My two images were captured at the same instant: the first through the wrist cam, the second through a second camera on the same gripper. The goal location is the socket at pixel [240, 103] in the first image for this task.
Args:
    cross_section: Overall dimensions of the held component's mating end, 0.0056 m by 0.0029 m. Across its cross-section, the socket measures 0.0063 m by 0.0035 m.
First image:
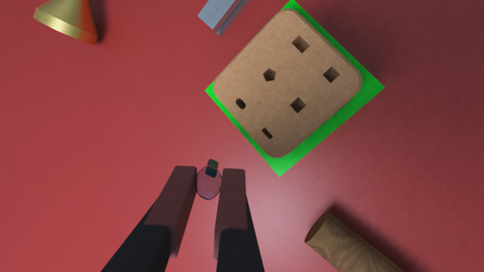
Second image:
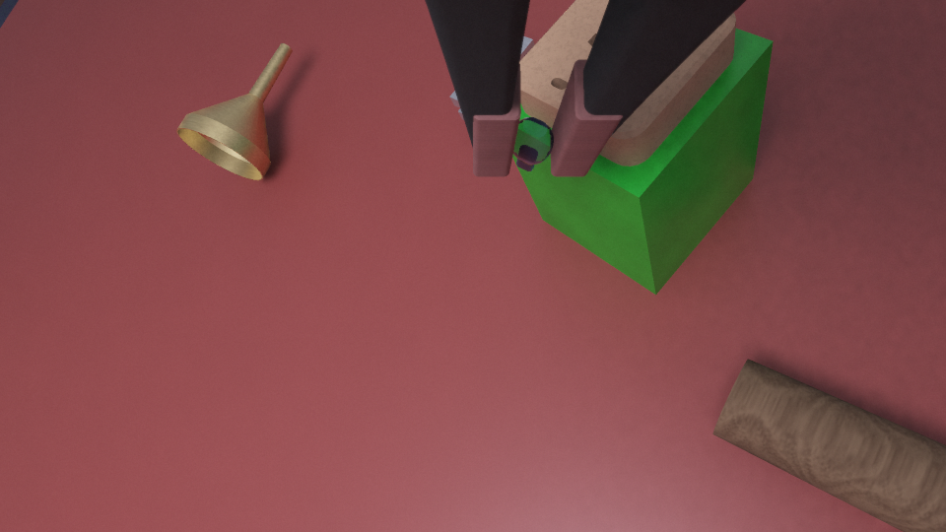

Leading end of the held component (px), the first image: x=213, y=162
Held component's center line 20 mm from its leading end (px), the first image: x=208, y=181
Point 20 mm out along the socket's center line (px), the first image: x=226, y=99
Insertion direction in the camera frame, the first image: [0.30, -0.03, 0.95]
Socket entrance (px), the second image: x=559, y=83
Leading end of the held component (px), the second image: x=525, y=165
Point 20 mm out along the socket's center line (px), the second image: x=545, y=38
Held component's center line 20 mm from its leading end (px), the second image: x=531, y=142
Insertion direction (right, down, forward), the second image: [0.33, 0.40, 0.85]
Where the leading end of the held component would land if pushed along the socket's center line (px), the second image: x=526, y=169
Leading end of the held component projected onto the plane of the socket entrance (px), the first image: x=215, y=162

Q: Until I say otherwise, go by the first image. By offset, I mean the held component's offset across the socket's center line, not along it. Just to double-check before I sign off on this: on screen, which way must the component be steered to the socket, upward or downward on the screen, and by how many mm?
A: Upward, 29.7 mm

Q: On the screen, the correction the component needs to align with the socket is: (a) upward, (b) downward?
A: (a) upward

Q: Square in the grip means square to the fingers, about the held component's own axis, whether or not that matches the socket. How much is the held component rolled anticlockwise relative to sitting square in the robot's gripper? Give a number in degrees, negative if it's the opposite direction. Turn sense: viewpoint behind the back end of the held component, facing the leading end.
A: -26

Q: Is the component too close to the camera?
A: No.

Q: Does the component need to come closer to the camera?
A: Yes.

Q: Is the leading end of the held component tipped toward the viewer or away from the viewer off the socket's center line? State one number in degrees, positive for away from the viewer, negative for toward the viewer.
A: 18

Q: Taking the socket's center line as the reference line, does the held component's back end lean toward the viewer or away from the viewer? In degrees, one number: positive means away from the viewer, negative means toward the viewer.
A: -18

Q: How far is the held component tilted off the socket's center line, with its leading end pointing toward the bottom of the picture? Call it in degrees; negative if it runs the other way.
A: -18

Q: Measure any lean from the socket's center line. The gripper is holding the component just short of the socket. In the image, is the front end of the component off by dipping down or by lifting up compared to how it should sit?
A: up

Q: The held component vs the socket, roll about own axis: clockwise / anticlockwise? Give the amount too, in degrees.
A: 16° anticlockwise

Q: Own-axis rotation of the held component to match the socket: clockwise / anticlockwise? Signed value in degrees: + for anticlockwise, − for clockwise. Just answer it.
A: -16

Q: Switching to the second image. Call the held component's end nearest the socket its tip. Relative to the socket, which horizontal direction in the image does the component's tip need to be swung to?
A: Right

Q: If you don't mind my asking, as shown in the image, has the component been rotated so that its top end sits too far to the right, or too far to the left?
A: Its top end sits 14° too far to the right.

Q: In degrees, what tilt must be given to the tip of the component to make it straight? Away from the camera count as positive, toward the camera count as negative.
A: -21°

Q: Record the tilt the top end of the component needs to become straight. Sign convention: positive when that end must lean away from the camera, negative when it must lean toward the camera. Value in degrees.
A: 21°
